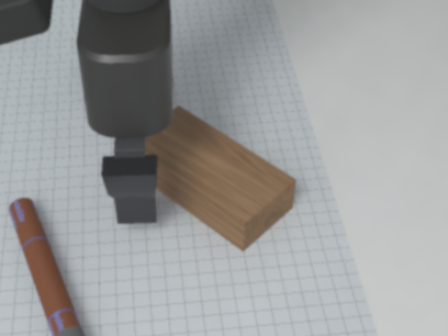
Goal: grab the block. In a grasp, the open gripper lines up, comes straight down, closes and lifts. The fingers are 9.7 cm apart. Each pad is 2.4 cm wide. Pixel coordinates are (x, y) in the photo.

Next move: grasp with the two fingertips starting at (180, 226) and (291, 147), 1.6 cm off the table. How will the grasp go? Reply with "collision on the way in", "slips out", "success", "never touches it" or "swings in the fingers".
success
